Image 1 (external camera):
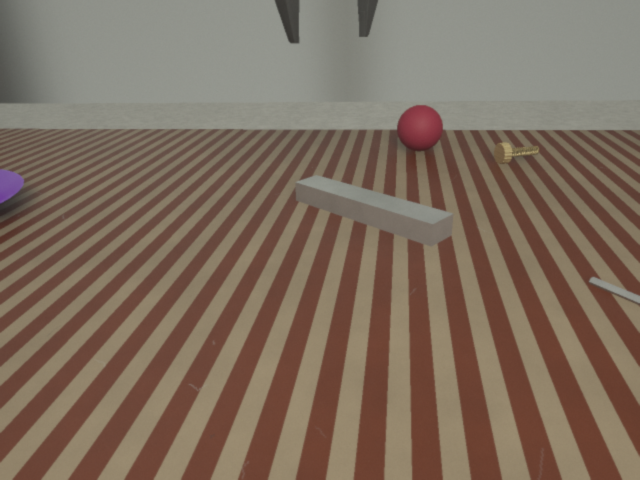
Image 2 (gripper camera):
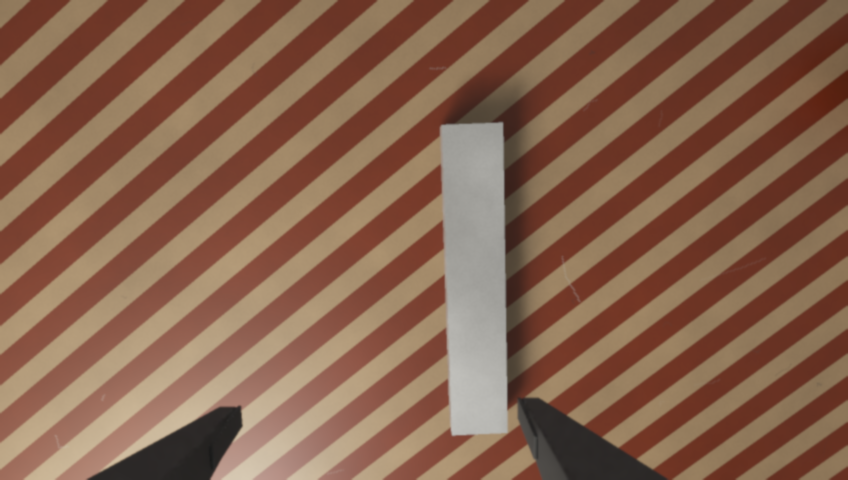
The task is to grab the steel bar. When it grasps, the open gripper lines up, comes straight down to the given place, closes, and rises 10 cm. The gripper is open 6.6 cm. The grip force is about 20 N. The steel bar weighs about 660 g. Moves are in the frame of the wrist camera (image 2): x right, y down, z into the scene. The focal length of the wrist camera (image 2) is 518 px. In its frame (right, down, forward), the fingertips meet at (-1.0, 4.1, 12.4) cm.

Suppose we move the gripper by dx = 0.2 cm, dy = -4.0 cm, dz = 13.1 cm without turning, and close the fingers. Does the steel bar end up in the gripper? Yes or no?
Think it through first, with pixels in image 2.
Open fingertips: (340, 244) and (474, 240)
Their height above the table: 1.4 cm
Way in: a finger hits the steel bar at (475, 237).
Answer: No

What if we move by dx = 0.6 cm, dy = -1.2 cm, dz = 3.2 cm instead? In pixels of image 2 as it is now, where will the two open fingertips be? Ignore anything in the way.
(300, 340) and (519, 334)

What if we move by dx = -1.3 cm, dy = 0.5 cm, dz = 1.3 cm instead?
(212, 416) and (461, 409)
